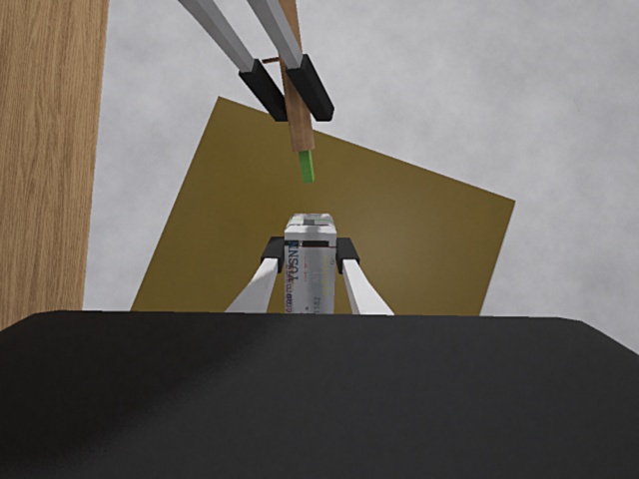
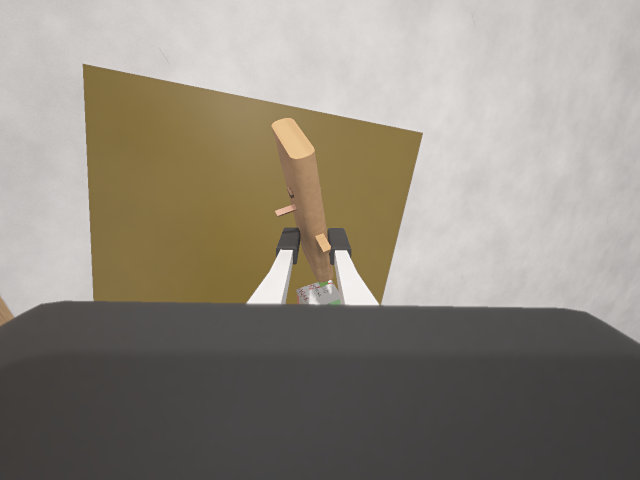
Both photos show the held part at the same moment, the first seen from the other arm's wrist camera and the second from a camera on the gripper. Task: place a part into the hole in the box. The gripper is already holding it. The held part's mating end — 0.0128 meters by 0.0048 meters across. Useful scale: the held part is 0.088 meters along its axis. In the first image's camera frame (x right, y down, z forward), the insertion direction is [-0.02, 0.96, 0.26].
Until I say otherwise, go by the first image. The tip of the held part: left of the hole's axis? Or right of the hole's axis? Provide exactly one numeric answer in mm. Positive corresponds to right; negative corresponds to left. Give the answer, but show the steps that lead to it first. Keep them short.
Leading end at [308, 181], hole at [308, 221]
Gap along the axis ≈ 17.9 mm
Pushed straight in, it lands at [308, 217]
Its miss has a component of 0.5 px left
Scale that way ≈ 2.03 px/mm
Offset = 0.5 / 2.03 = 0.2 mm
=> -0.2
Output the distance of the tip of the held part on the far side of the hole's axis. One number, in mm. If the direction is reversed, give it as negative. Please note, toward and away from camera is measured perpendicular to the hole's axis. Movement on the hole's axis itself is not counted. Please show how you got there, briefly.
The first image: leading end at [308, 181], hole at [308, 221]
The second image: leading end at [320, 277], hole at [330, 313]
Let g be the gap along the axis, d the offset away from the first image's camera, and s the offset to the right in the first image
s ≈ -0.2 mm
In the first image it looks 20.0 mm out along the axis: 0.98 g + 0.19 d = 20.0
In the second image it looks 19.3 mm out along the axis: 0.58 g + 0.71 d + 0.4 s = 19.3
Solving: g = 18.0 mm, d = 12.6 mm
=> 12.6
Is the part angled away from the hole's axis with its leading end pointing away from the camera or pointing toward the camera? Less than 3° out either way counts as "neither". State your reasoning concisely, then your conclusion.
If it were straight, the part would be seen about 86° from end-on
It's seen about 84° from end-on
Its rear end leans 86 - 84 = 2° toward the camera, so its leading end points away from the camera
=> neither
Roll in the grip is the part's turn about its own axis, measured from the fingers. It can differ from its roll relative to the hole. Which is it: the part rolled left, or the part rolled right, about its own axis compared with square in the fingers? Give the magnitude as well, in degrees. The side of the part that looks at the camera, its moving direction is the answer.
Right, 22°
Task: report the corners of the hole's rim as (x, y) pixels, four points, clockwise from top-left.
[303, 219], [314, 219], [314, 224], [302, 224]
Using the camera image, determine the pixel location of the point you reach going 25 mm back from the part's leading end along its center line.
[301, 128]
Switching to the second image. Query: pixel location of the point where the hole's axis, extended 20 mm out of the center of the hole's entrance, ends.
[331, 291]
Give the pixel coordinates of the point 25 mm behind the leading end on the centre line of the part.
[314, 249]
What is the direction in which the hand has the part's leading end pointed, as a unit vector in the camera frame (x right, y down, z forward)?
[0.13, 0.64, 0.76]
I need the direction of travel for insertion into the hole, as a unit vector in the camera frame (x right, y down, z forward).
[0.01, 0.72, 0.70]
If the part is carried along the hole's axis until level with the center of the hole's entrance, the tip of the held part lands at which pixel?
[320, 297]
